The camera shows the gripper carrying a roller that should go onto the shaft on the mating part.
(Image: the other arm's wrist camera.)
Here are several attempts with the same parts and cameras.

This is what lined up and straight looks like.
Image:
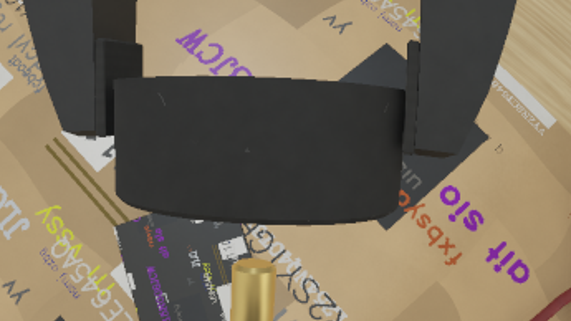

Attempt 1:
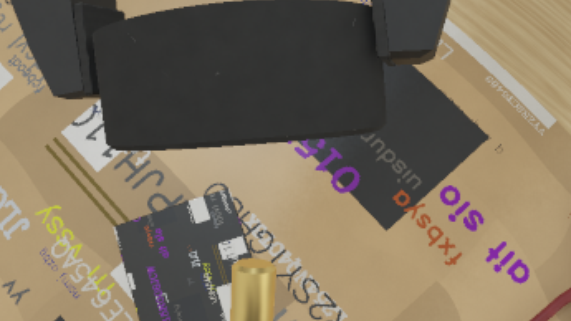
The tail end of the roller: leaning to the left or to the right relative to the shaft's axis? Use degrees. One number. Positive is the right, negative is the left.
-6.3

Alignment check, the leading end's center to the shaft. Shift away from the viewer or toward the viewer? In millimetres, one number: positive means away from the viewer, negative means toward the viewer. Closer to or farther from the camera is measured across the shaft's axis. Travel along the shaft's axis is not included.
-2.7

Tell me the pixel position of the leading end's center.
(246, 133)

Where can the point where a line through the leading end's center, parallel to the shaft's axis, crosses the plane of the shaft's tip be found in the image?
(242, 258)

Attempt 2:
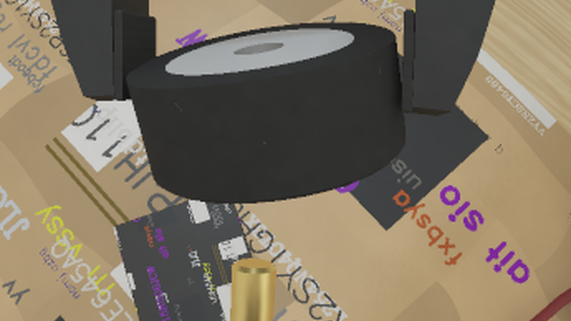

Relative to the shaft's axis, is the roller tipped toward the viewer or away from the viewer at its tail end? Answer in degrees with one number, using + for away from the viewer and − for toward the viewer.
-15.3

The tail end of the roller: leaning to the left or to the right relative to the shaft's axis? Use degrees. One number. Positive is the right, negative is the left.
-11.3

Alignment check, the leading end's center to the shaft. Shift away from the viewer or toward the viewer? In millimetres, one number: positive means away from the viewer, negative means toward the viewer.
-10.8

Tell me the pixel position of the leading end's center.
(277, 149)

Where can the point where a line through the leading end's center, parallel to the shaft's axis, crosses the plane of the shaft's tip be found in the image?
(273, 247)

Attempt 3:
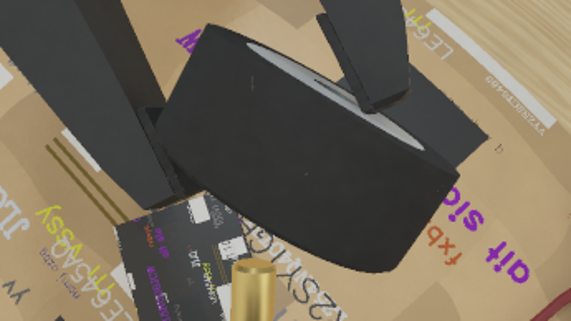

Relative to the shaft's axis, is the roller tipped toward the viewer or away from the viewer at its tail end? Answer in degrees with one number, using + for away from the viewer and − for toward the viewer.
-8.4

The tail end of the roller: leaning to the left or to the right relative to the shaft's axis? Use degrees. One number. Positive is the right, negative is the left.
27.0

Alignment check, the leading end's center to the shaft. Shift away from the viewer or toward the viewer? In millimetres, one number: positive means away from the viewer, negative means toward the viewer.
-1.7

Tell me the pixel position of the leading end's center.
(279, 189)

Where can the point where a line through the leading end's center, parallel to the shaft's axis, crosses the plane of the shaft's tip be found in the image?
(276, 261)

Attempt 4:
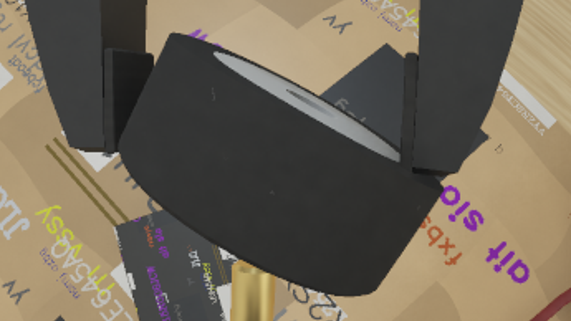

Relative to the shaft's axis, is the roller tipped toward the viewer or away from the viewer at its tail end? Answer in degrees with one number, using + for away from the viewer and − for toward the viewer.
-7.7

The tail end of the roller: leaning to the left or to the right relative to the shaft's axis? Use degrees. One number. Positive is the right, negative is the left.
26.4

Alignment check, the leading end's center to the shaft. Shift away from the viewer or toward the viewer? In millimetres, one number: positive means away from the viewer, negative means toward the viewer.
4.5

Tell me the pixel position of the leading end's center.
(252, 208)

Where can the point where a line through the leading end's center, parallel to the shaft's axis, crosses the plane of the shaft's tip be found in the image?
(249, 271)

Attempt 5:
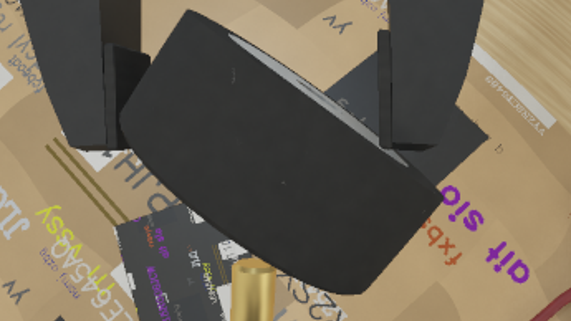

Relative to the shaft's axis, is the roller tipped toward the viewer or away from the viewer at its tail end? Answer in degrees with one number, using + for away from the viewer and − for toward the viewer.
-7.4

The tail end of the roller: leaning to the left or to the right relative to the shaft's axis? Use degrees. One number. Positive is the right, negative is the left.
33.1

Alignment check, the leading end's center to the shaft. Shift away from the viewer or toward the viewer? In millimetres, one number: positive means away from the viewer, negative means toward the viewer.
5.8

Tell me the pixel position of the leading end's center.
(247, 195)

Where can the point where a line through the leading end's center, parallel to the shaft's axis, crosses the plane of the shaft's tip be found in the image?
(244, 273)

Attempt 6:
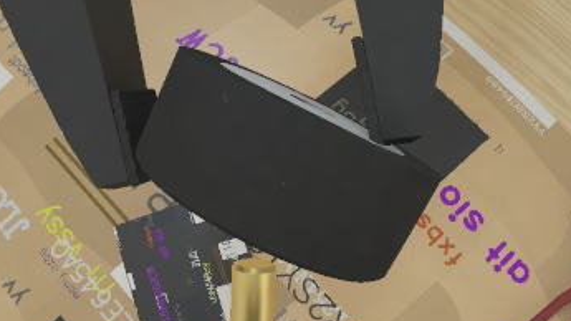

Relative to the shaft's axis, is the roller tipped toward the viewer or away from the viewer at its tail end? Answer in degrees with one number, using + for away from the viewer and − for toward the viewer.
-5.0

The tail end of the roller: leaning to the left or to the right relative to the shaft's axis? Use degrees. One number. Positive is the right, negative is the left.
23.4

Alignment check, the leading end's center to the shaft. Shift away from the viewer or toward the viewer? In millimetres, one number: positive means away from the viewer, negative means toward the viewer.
-1.0

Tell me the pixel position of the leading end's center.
(263, 207)

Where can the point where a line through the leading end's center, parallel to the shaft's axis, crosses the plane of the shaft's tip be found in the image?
(261, 261)

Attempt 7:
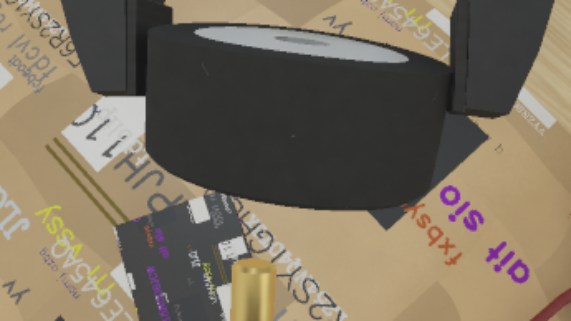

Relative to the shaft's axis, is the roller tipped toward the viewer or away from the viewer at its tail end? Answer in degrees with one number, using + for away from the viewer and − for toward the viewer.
-11.5

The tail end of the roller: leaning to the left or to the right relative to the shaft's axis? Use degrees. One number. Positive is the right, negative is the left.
4.2

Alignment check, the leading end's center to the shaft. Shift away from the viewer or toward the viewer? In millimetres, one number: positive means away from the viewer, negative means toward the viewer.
0.4

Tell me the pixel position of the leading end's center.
(288, 156)

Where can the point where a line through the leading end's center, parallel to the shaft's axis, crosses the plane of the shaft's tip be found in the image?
(283, 265)
